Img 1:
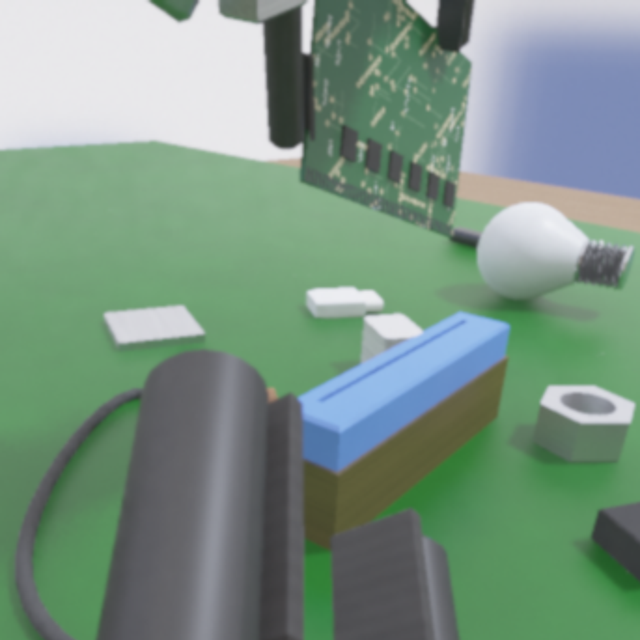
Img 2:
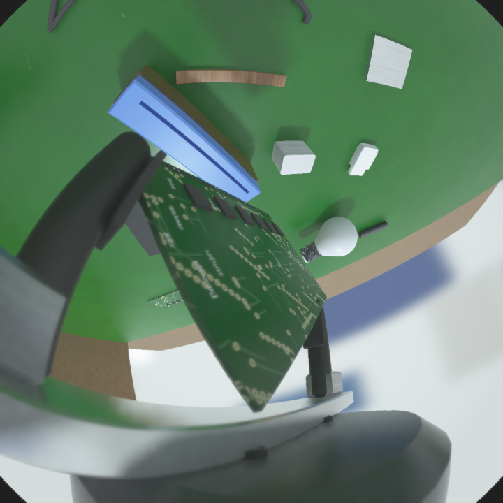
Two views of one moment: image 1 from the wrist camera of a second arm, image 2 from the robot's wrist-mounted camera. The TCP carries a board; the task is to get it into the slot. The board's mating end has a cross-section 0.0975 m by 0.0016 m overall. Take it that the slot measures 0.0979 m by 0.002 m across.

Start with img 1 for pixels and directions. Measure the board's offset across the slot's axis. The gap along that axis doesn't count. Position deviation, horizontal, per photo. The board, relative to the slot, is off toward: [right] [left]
Left

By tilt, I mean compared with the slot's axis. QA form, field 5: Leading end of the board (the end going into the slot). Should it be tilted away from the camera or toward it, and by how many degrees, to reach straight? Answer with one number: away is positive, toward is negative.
20°

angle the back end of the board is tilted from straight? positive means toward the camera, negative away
-20°

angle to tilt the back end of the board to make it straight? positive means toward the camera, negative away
+20°

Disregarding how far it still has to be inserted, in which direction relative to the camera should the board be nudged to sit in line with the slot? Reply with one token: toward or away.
toward

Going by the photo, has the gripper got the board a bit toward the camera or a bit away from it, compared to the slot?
A bit away from the camera, 2.4 mm.

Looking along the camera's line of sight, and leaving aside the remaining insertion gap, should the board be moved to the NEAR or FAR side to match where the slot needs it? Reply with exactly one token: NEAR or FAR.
NEAR
